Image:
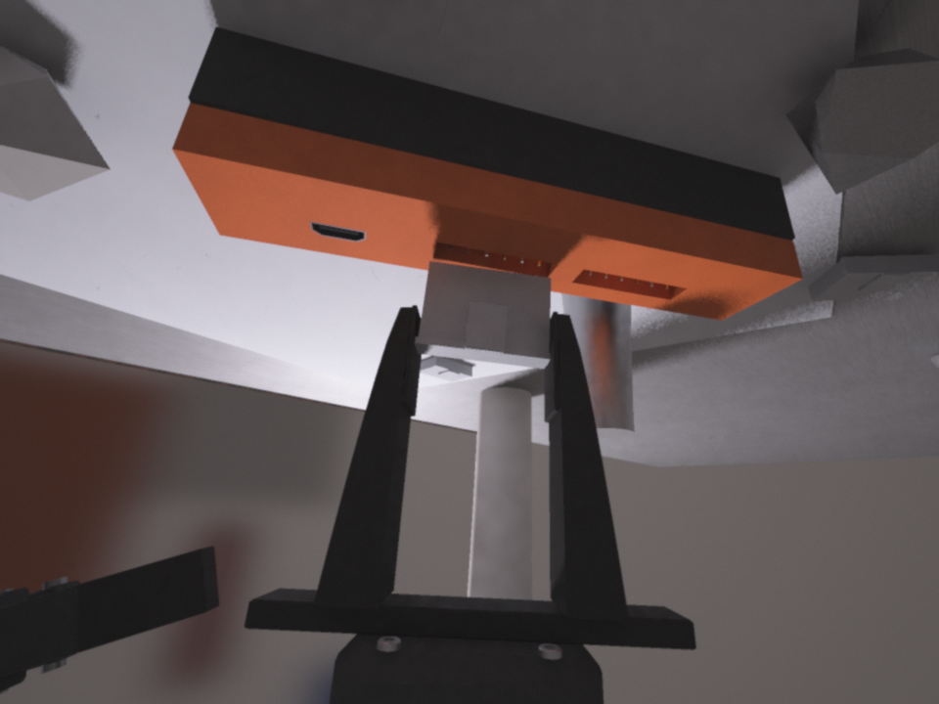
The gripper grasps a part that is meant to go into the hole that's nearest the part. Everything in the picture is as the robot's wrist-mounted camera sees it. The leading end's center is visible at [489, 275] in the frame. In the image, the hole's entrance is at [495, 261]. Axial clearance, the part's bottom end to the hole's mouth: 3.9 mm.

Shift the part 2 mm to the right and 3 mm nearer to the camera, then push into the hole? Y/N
No. Swing the part's back end 2° to the right, pivoting on its leading end. Turn it 7° clockwise, as seen from its back end. Then make that move, and slide it straight in.
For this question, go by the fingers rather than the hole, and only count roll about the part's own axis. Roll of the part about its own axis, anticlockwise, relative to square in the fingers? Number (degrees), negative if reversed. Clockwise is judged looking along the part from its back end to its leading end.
-6
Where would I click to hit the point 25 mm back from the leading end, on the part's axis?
[483, 346]
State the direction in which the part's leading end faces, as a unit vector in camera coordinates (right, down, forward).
[0.08, -0.93, 0.35]
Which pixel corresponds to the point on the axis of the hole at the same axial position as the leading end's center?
[495, 271]
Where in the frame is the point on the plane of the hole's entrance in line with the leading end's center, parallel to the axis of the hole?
[489, 265]
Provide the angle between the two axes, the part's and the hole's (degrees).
2°
